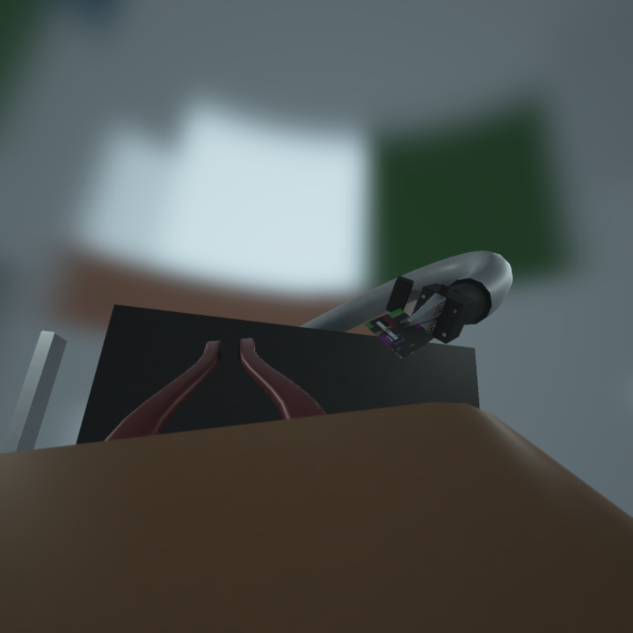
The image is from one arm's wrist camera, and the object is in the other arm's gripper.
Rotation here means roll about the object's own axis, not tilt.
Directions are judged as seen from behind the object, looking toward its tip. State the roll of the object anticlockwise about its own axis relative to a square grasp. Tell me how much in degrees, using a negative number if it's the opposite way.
15
